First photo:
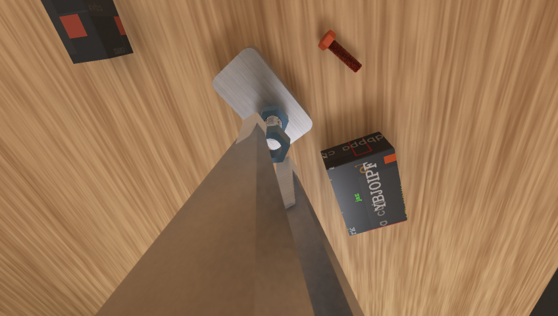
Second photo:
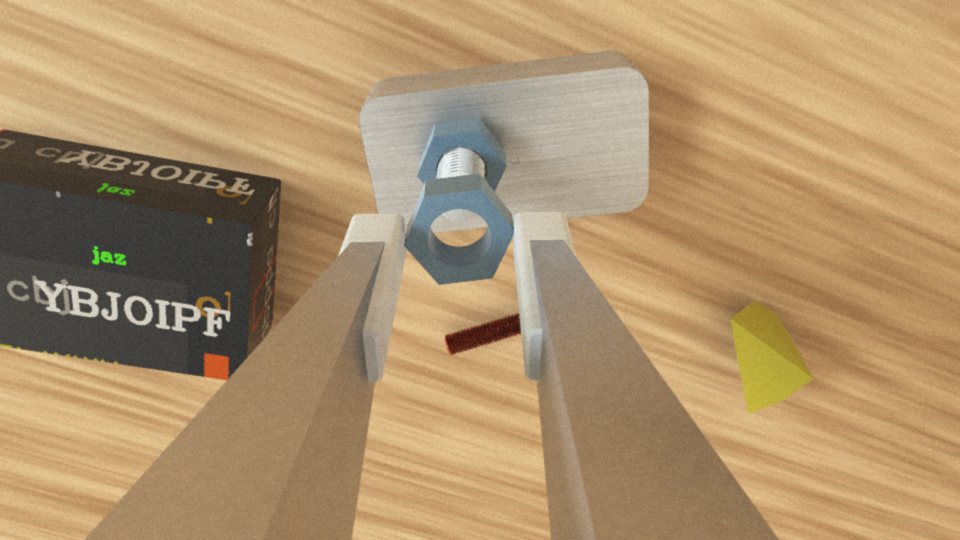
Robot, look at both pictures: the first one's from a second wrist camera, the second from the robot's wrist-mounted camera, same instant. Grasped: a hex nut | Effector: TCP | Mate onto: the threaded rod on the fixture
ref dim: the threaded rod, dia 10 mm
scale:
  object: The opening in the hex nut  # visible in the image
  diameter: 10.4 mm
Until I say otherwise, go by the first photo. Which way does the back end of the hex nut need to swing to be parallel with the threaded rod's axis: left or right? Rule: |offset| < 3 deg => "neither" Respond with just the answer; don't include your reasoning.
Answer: Right
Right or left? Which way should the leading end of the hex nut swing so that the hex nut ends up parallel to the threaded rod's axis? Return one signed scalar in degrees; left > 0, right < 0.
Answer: 4
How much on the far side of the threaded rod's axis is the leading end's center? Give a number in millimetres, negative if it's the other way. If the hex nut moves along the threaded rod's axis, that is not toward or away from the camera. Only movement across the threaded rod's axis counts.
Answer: 0.0
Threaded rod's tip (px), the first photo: (272, 133)
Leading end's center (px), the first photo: (272, 140)
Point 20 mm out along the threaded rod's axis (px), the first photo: (271, 150)
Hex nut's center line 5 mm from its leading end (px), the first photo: (271, 145)
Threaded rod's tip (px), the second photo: (460, 198)
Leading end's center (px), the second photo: (459, 219)
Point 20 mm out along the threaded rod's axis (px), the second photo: (457, 248)
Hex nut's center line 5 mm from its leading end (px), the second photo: (459, 230)
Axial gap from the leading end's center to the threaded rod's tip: 9.1 mm
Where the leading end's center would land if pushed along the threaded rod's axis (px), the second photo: (460, 198)
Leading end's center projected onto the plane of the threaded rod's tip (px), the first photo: (272, 133)
